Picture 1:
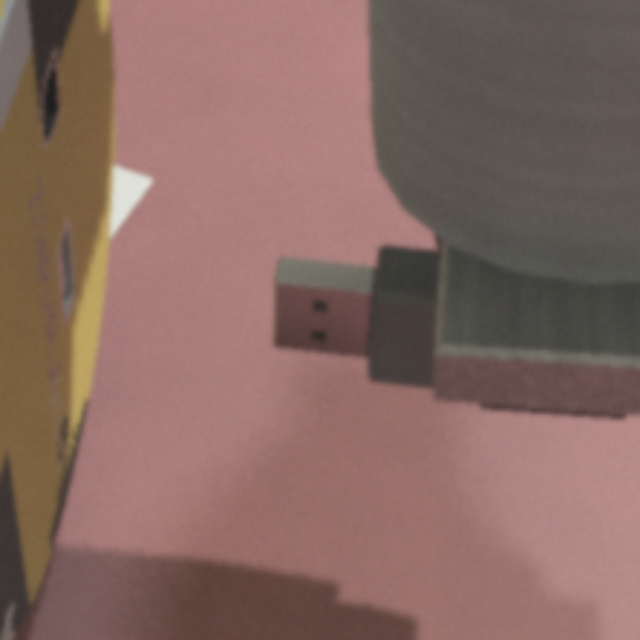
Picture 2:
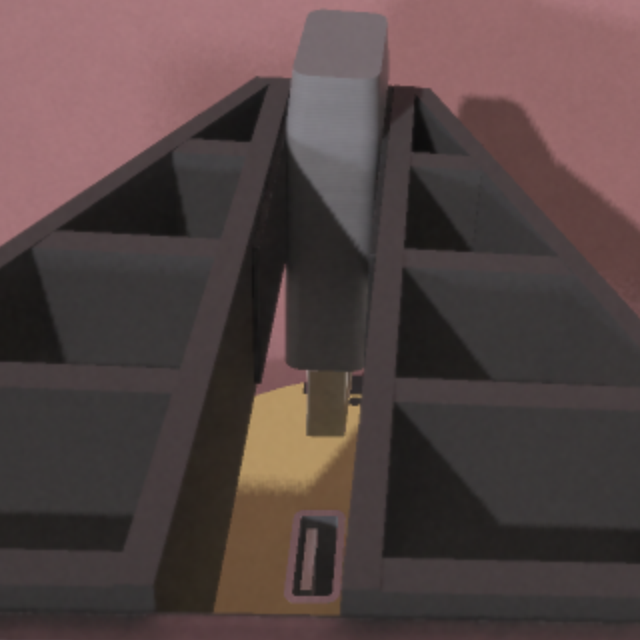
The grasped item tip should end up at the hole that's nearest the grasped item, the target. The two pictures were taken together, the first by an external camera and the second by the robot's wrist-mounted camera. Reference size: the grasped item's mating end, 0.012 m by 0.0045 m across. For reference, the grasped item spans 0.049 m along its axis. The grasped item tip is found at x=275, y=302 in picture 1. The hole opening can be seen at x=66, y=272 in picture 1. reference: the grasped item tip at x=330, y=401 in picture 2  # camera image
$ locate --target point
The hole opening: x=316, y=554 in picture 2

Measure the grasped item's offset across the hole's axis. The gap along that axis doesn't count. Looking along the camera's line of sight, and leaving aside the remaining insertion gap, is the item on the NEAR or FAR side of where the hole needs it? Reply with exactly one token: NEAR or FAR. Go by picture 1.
NEAR

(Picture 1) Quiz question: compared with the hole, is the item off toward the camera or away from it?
Toward it

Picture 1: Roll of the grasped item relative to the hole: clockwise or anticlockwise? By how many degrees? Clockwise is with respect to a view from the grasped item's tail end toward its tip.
clockwise, 2 deg

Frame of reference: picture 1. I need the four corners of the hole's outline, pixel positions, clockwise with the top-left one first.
x=67, y=223, x=73, y=290, x=65, y=320, x=58, y=252

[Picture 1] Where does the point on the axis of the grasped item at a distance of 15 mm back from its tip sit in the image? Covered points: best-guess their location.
x=396, y=315

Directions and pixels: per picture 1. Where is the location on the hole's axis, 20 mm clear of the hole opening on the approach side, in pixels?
x=221, y=289

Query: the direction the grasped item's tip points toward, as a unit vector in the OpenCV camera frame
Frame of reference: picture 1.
[-0.98, -0.09, 0.17]

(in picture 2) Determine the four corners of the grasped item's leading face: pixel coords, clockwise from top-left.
x=317, y=366, x=353, y=367, x=344, y=439, x=305, y=437

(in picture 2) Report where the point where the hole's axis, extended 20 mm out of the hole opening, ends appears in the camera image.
x=319, y=442

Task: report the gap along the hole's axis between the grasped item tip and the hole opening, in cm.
2.69 cm

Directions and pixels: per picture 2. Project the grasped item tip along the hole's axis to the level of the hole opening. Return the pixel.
x=324, y=555

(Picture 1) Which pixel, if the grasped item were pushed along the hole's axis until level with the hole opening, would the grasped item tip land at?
x=64, y=278
